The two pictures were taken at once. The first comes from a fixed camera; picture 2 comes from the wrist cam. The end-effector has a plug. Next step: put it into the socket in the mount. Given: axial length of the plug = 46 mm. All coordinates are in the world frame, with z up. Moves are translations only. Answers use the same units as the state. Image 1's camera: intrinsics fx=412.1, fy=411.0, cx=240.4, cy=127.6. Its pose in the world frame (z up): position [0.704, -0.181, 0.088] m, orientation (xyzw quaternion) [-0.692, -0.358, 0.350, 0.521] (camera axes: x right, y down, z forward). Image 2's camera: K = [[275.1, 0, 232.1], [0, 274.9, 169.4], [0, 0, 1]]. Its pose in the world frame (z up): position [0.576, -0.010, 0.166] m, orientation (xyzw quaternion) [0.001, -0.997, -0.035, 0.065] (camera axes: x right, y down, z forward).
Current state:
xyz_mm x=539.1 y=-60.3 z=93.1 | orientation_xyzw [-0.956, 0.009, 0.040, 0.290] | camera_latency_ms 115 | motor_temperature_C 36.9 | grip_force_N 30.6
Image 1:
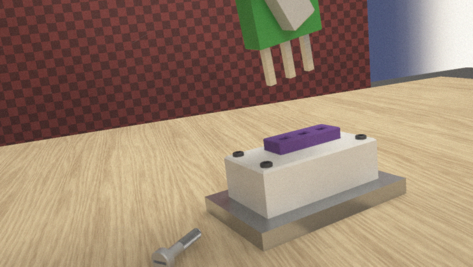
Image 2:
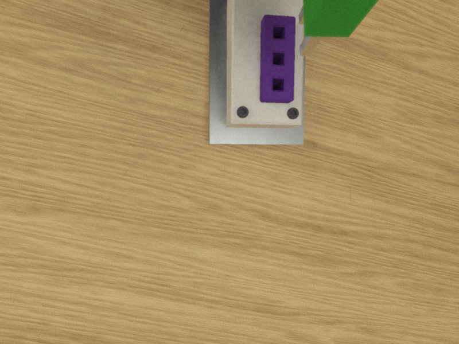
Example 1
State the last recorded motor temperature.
36.9 C

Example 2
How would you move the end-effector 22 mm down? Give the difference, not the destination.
x=0.0 y=0.0 z=-22.0
